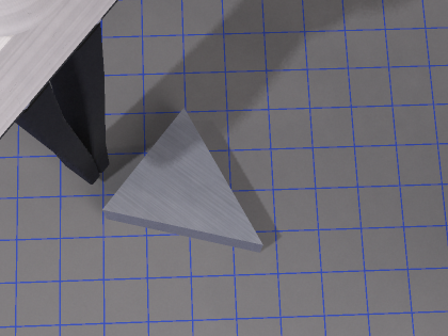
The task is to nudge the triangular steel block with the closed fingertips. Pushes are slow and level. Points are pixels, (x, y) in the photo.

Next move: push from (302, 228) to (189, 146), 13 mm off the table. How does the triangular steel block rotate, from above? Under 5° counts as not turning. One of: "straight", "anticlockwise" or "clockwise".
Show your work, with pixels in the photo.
In the photo, it goes mostly left.
The center of mass is at (183, 191).
The push's line passes above the center of mass.
Pushing left, above the center of mass, turns it counterclockwise.
Answer: anticlockwise
